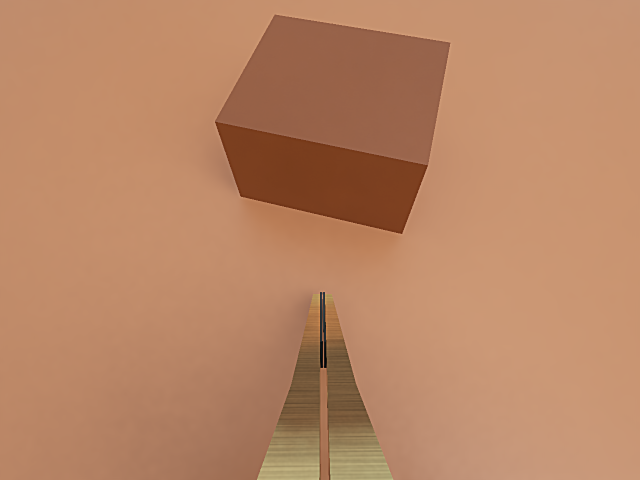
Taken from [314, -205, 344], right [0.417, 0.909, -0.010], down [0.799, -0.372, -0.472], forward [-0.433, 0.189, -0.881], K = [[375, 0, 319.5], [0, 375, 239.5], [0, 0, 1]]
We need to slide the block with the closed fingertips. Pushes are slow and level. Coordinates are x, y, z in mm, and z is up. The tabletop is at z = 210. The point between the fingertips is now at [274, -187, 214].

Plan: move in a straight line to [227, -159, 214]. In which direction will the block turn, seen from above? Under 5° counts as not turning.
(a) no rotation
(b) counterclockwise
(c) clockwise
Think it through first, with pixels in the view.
The push goes from [322, 303] to [336, 182].
In the view, it goes mostly up.
The center of mass is at [338, 124]. Projected to the push's height, it's at [337, 153].
The push's line passes through the center of mass.
Pushing up, through the center of mass, slides it with almost no turn.
Answer: a
